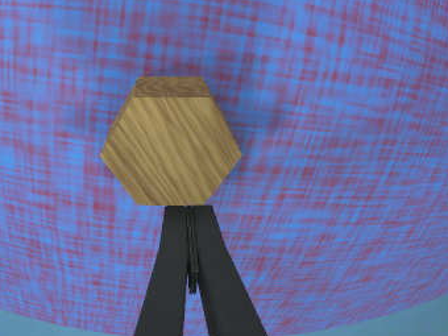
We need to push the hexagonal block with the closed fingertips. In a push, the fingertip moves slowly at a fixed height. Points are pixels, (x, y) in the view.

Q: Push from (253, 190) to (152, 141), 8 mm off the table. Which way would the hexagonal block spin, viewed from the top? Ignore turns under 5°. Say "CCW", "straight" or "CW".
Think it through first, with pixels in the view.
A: In the view, it goes mostly left.
The center of mass is at (170, 140). Projected to the push's height, it's at (170, 135).
The push's line passes below the center of mass.
Pushing left, below the center of mass, turns it clockwise.
Answer: CW
